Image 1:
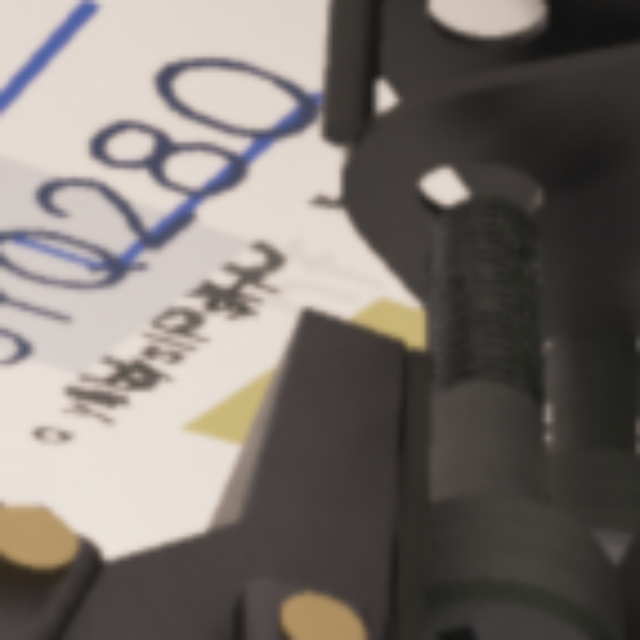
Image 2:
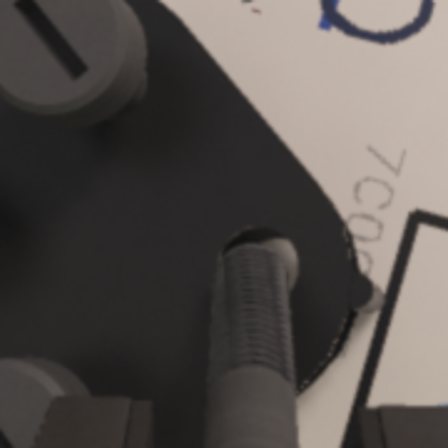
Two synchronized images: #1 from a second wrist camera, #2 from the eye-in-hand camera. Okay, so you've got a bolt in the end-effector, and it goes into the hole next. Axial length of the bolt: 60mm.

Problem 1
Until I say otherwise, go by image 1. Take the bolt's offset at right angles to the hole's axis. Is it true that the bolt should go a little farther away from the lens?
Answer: Yes

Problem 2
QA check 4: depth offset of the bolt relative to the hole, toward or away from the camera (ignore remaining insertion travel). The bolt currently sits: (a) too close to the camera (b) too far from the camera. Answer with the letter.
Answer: a

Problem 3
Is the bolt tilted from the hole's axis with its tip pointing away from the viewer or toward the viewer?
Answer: away

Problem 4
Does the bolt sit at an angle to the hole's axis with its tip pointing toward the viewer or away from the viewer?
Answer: away
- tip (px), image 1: [483, 240]
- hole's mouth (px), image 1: [480, 195]
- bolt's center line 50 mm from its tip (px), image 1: [483, 601]
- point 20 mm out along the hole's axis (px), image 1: [473, 396]
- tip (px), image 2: [251, 275]
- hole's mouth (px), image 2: [257, 266]
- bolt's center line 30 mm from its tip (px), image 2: [251, 406]
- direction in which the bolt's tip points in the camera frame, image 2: [0.00, -0.38, 0.92]
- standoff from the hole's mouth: 5.4 mm
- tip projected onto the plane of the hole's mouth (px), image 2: [257, 277]
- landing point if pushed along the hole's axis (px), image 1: [485, 187]
